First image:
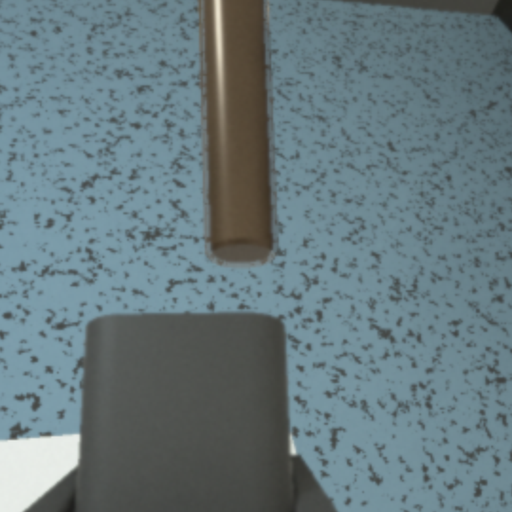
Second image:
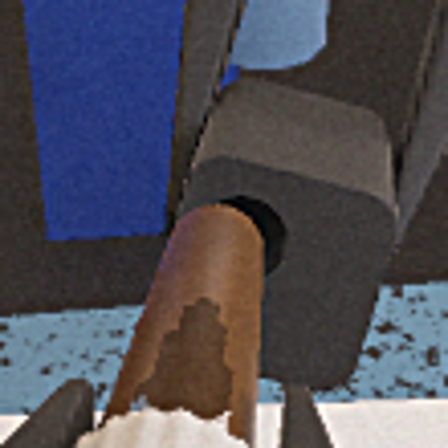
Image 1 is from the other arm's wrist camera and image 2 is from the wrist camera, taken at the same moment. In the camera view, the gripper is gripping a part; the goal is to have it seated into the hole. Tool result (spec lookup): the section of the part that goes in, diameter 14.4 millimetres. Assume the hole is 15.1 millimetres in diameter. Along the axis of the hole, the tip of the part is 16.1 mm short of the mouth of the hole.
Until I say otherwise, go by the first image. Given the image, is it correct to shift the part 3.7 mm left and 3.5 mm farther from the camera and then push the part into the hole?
No. Swing the part's rear end 9 degrees farther from the camera, pivoting on its tip. Then make that move, and slide it straight in.
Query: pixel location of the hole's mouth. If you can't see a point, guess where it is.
x=224, y=341
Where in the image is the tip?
x=242, y=257
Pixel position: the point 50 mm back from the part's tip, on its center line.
x=234, y=21
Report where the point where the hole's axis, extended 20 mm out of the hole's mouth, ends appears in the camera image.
x=223, y=248
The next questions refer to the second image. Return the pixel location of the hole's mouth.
x=242, y=239
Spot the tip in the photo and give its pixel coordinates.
x=216, y=249
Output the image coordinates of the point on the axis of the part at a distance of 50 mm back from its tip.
x=197, y=340
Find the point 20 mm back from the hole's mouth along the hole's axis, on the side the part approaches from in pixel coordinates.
x=232, y=285
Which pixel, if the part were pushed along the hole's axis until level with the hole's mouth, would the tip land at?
x=225, y=214
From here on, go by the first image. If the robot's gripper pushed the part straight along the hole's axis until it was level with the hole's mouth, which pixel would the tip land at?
x=243, y=333
